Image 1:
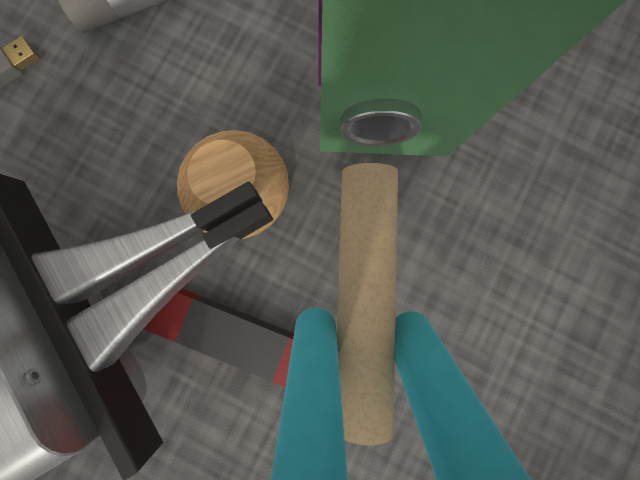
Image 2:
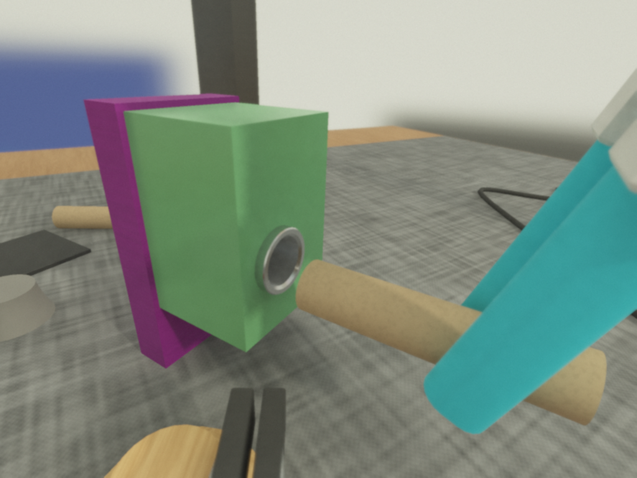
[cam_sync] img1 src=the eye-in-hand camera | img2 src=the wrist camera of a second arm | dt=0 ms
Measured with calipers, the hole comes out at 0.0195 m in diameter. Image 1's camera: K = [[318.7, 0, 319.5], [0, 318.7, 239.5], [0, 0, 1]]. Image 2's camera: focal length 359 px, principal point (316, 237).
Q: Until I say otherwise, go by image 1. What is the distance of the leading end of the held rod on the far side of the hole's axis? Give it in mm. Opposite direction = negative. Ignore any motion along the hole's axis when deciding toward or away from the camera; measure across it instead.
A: 4

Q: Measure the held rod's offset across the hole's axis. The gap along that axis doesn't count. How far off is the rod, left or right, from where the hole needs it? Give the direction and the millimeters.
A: 3 mm left

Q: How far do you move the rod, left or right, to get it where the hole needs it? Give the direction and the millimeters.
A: 3 mm right
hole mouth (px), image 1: (379, 131)
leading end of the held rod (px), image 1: (369, 172)
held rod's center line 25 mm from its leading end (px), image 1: (367, 245)
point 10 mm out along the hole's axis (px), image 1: (379, 161)
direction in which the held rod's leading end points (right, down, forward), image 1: [0.04, -1.00, 0.09]
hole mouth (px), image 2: (286, 261)
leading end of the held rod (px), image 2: (310, 284)
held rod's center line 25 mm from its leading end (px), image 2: (376, 308)
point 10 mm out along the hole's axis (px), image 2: (308, 269)
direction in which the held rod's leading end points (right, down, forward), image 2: [-0.85, -0.25, 0.46]
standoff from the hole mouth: 12 mm
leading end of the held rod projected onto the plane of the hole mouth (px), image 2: (282, 274)
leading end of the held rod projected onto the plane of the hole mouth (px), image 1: (370, 136)

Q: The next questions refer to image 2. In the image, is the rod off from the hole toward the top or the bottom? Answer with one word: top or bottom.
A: bottom

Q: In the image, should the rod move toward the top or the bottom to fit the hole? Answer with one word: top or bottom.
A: top
